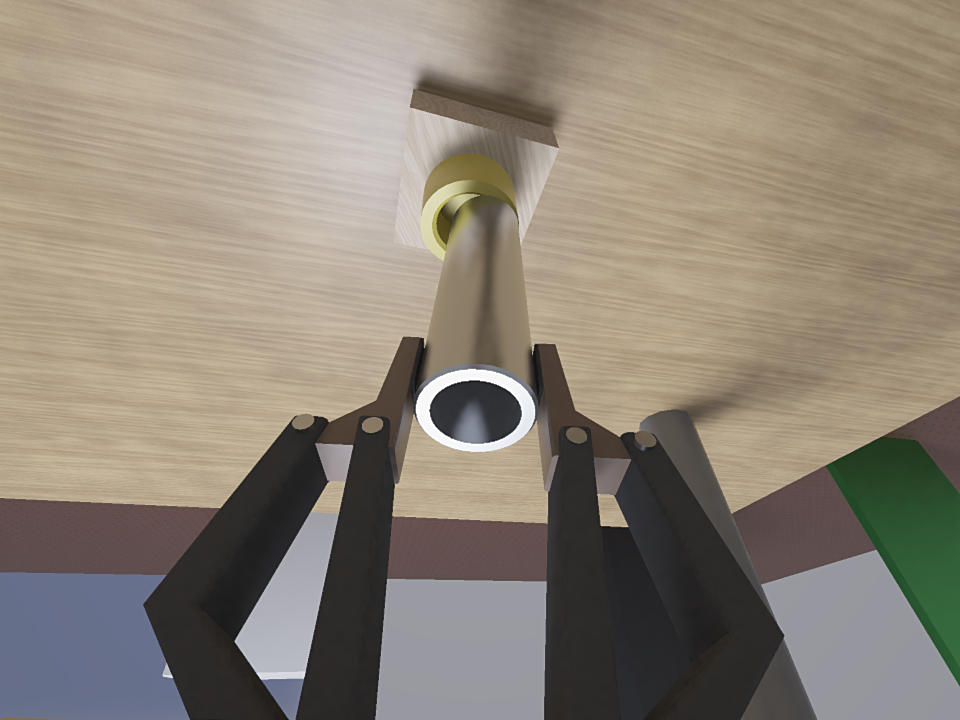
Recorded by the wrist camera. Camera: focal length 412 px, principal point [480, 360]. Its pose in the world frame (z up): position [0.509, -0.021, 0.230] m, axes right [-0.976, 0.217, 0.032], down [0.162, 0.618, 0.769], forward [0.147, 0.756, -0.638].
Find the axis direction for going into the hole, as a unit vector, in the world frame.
[0.00, 0.00, -1.00]
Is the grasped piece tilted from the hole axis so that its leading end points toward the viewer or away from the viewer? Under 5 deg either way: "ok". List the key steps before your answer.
Leading end at [484, 229]
50 mm back along its center line: [482, 280]
If it were straight, that would be at [489, 299]
The difference has a component of 18.3 px toward the viewer
At about 1.94 px/mm, that's 18.3 / 1.94 = 9.4 mm
Its rear end leans asin(9.4 / 50) = 11° that way, so its leading end points away from the viewer
Answer: Away
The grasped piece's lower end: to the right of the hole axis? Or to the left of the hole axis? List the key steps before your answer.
Leading end at [484, 229], hole at [469, 227]
Gap along the axis ≈ 4.3 mm
Pushed straight in, it lands at [484, 224]
Its miss has a component of 14.9 px to the right
Scale that way ≈ 2.04 px/mm
Offset = 14.9 / 2.04 = 7.3 mm
Answer: Right
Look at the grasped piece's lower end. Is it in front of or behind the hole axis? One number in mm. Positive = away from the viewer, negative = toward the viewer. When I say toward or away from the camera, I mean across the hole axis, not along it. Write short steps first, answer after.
Leading end at [484, 229], hole at [469, 227]
Gap along the axis ≈ 4.3 mm
Pushed straight in, it lands at [484, 224]
Its miss has a component of 2.4 px toward the viewer
Scale that way ≈ 1.81 px/mm
Offset = 2.4 / 1.81 = 1.3 mm
Answer: -1.3
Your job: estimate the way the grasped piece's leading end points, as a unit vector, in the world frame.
[-0.02, 0.20, -0.98]
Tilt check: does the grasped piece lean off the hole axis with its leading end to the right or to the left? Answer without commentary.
Right
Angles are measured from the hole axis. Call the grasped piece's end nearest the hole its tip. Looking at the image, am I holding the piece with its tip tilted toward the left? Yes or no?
No
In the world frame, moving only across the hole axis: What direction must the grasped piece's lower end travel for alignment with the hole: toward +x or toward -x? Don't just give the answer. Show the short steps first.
Move to the right ≈ -7.3 mm, along [-0.98, 0.18, 0.00]
Move away from the viewer ≈ 1.3 mm, along [0.18, 0.98, 0.00]
x: -7.3 × -0.98 + 1.3 × 0.18 = 7.4 mm
Answer: +x
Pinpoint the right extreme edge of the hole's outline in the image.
[503, 226]
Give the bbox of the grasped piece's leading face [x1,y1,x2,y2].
[451, 195, 518, 260]
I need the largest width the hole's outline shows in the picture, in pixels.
67
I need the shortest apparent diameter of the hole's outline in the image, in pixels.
59
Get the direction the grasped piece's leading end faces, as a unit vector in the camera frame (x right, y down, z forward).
[0.03, -0.64, 0.77]
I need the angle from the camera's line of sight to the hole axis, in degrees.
33
